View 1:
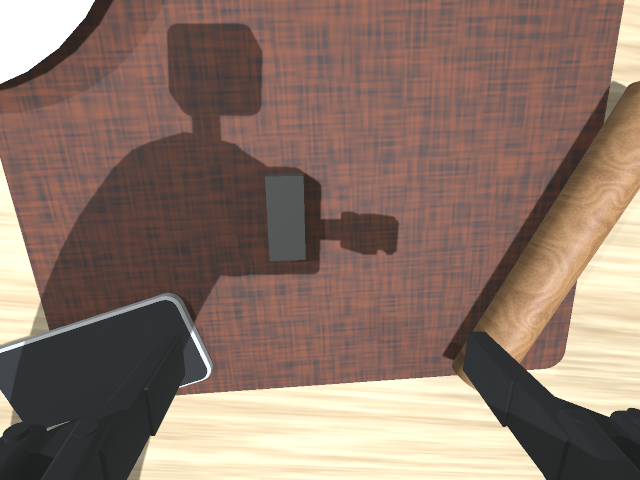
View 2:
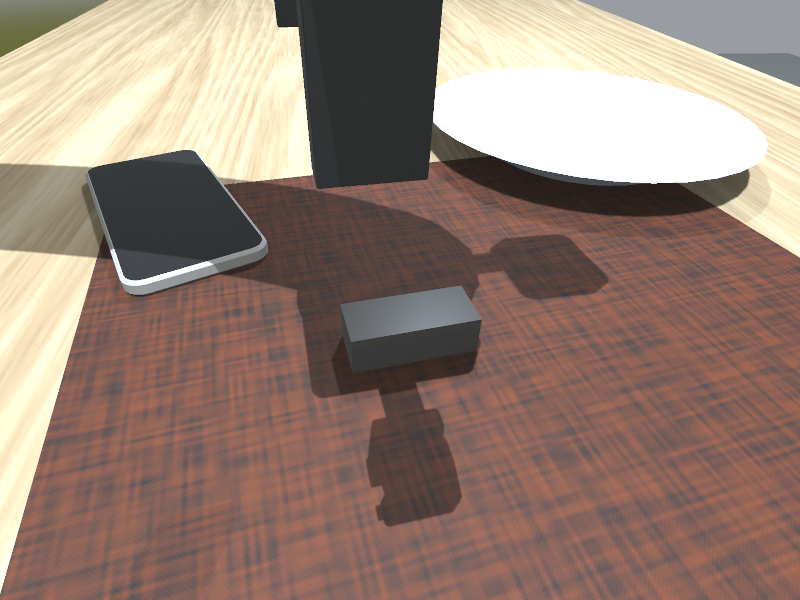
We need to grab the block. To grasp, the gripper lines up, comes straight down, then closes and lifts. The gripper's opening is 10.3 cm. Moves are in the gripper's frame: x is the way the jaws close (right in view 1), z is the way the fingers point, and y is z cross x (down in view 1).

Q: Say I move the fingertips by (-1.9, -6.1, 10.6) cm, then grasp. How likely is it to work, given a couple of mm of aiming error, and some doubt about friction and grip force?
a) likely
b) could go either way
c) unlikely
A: b

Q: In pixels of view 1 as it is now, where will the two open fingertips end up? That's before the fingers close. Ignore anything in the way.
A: (198, 163) and (369, 165)
